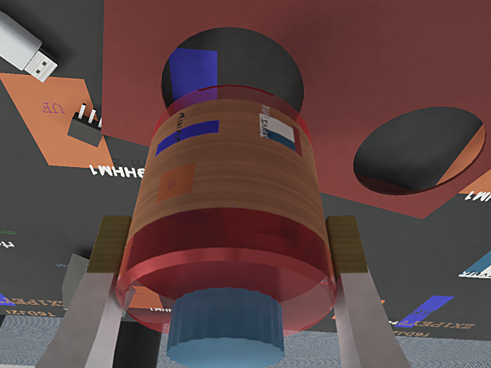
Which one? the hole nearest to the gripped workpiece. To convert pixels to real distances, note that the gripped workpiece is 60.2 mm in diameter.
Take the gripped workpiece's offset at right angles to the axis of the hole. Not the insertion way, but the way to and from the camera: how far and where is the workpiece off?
1.5 mm too far from the camera

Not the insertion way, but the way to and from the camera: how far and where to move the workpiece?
1.5 mm closer to the camera

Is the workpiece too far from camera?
Yes

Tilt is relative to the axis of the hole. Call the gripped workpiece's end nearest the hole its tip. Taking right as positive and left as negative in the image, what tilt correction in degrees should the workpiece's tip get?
2°

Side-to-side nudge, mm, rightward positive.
-1.8 mm

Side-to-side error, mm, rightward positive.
1.8 mm

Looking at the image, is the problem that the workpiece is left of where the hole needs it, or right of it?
It's right of it.
